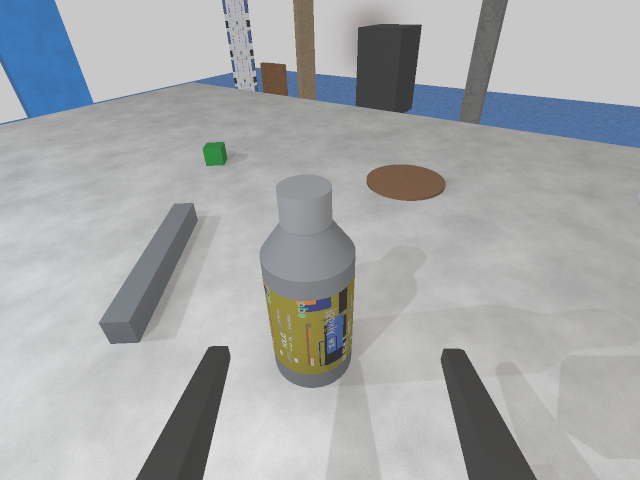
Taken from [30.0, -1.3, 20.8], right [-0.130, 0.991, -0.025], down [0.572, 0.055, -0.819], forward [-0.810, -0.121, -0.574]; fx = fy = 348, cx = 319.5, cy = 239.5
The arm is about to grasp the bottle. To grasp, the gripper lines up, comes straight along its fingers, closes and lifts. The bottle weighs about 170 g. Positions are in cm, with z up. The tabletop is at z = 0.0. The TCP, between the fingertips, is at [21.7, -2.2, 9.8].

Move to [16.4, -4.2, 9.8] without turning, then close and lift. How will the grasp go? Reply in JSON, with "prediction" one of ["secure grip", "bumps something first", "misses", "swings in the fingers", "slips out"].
{"prediction": "slips out"}

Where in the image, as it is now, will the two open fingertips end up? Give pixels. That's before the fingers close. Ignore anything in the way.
[226, 263] and [383, 263]

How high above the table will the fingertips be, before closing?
9.8 cm

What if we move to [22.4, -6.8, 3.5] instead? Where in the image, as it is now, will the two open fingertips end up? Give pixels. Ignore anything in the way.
[154, 438] and [320, 441]

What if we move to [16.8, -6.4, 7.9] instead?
[191, 292] and [339, 292]

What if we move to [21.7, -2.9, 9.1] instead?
[215, 360] and [420, 363]

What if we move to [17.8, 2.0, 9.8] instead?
[345, 288] and [524, 289]

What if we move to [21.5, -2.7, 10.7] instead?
[214, 331] and [431, 333]

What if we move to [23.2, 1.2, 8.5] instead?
[310, 419] and [541, 424]
